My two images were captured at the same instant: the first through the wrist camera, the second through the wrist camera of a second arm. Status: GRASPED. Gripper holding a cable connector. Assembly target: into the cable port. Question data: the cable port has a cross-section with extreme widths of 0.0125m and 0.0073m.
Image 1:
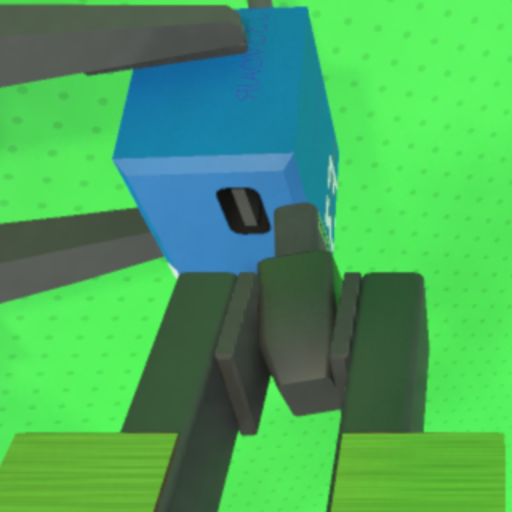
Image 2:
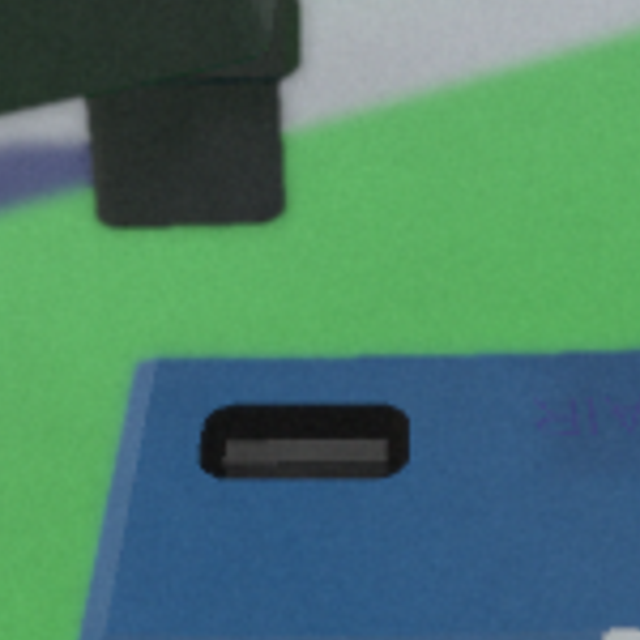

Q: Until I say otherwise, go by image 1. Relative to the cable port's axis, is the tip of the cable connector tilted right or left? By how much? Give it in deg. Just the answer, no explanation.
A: Left, 6°

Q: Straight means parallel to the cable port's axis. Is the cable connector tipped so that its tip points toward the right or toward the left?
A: Its tip points toward the left.

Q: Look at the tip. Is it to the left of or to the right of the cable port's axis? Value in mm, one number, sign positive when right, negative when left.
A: +9.3

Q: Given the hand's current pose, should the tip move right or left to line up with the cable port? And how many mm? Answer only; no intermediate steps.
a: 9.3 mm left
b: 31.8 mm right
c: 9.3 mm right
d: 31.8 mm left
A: a

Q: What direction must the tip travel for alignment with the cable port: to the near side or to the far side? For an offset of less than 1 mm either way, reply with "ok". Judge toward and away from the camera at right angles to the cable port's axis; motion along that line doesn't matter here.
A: Far side

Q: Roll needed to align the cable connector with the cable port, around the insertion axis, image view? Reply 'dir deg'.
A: cw 4

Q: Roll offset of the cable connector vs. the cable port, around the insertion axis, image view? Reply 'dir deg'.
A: ccw 4
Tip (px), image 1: [302, 227]
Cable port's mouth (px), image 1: [244, 211]
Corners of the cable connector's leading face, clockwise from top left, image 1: [270, 206], [314, 199], [332, 246], [291, 252]
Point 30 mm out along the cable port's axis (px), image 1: [224, 368]
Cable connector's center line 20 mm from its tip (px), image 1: [308, 336]
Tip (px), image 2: [191, 206]
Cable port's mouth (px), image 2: [304, 440]
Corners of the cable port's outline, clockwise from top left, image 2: [205, 403], [409, 401], [410, 479], [194, 480]
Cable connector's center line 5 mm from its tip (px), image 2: [186, 133]
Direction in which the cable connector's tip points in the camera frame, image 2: [0.03, 0.94, 0.34]
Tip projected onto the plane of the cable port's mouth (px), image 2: [203, 327]
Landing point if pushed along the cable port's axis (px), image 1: [306, 181]
